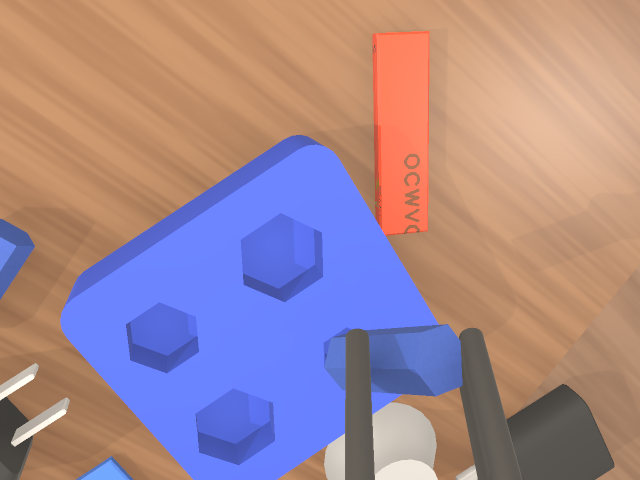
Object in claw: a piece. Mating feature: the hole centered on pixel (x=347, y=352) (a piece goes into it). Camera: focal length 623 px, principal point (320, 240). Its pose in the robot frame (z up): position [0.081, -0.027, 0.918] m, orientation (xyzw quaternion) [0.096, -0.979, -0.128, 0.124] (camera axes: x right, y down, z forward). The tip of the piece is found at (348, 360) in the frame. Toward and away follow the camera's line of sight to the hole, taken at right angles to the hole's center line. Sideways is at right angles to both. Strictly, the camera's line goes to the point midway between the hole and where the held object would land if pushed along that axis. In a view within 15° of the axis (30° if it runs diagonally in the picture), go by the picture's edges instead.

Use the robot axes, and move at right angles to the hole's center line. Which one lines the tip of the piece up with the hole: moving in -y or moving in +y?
+y

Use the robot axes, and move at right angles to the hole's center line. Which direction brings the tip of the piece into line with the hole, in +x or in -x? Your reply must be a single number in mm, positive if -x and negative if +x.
9

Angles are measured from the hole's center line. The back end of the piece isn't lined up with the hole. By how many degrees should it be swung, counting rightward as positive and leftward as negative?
-29.2°

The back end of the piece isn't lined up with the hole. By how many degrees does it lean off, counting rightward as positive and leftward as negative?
+29.2°

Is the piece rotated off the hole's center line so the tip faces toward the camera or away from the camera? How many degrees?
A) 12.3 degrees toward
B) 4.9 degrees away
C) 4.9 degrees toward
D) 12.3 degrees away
D

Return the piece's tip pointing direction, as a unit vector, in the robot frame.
[0.25, 0.46, -0.85]

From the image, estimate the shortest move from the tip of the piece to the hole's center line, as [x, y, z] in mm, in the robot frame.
[-8.7, 9.1, 0.0]

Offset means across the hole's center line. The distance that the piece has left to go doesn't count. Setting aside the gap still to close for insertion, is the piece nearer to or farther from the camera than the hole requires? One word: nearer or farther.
nearer

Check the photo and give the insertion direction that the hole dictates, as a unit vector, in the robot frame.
[0.00, 0.00, -1.00]
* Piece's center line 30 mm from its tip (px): (437, 359)
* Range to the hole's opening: 17.5 cm
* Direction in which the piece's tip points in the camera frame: [-0.52, 0.16, 0.84]
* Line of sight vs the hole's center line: 30.4 degrees
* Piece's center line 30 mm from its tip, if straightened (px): (391, 433)
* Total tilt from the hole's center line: 31.5 degrees
